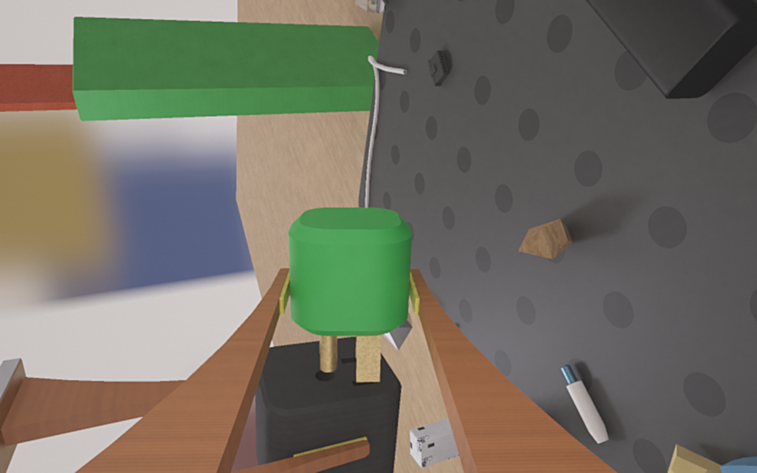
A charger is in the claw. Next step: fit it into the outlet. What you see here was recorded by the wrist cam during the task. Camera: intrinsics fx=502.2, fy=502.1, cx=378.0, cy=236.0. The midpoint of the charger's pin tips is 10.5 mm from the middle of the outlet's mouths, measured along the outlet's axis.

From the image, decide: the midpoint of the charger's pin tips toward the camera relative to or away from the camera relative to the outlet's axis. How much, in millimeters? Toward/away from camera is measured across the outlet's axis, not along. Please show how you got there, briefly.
Leading end at (349, 369), outlet at (342, 372)
Gap along the axis ≈ 10.5 mm
Pushed straight in, it lands at (347, 399)
Its miss has a component of 26.9 px toward the camera
Scale that way ≈ 1.99 px/mm
Offset = 26.9 / 1.99 = 13.5 mm
Answer: toward, 13.5 mm

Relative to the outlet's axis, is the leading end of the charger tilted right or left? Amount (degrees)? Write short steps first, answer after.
Leading end at (349, 369)
30 mm back along its center line: (350, 270)
If it were straight, that would be at (354, 271)
The difference has a component of 4.4 px left
At about 3.75 px/mm, that's 4.4 / 3.75 = 1.2 mm
Its tail end leans asin(1.2 / 30) = 2° that way, so its leading end points right
Answer: right, 2°

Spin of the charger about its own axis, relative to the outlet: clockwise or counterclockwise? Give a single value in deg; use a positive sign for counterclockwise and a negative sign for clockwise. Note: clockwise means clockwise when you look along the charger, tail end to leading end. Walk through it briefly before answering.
Across its leading end, its midline runs from (320, 369) to (377, 368)
Matched to the outlet, that would run from (321, 373) to (376, 364)
So it's rolled about 17° clockwise
Answer: -17
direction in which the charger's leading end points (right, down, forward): [-0.02, 0.96, 0.28]
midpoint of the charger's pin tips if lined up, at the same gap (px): (344, 343)
